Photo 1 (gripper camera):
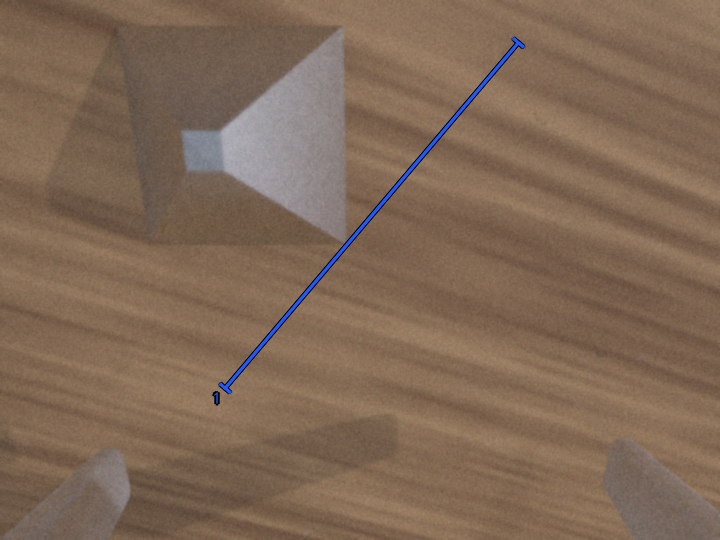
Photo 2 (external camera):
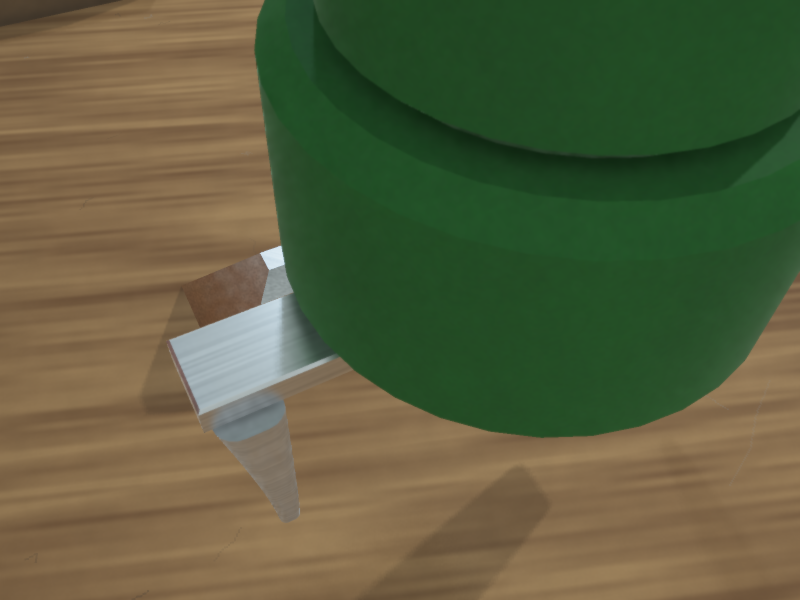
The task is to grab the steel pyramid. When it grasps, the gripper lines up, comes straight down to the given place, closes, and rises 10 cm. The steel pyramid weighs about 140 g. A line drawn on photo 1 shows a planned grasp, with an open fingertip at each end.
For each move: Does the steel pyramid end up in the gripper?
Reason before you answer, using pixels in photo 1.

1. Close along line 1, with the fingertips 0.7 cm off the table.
Open fingertips: [225, 388] and [518, 42]
Way in: clear.
Between the pads: nothing. They close 0.1 cm short of it.
Answer: No
